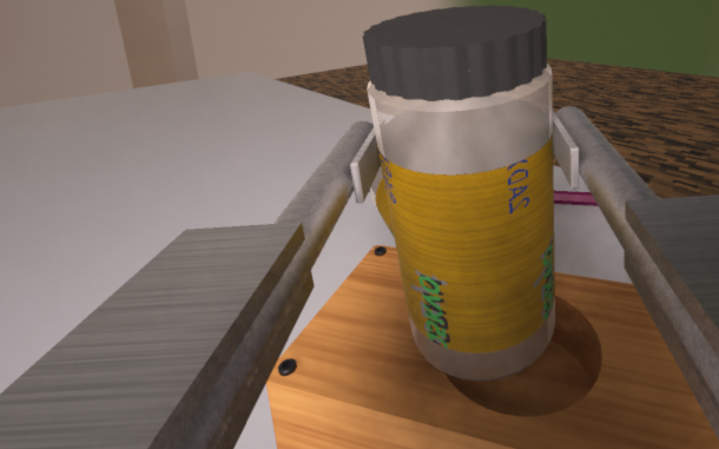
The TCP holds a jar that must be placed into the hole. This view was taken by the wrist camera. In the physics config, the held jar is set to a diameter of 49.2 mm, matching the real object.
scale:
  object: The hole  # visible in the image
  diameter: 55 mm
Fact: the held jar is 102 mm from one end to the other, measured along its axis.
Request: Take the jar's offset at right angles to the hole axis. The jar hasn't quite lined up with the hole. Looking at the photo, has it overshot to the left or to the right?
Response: It has overshot to the left.
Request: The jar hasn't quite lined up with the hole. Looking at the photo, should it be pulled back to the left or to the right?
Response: It should be pulled back to the right.
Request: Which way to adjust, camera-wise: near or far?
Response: Near.
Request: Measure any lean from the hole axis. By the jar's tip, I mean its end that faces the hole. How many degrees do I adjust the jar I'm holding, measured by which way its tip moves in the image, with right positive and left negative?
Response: -3°
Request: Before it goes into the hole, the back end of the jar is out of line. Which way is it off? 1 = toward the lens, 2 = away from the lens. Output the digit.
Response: 1
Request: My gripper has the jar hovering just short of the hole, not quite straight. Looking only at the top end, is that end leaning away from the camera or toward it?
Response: Toward the camera.
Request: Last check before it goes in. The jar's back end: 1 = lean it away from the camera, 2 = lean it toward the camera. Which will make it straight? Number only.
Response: 1
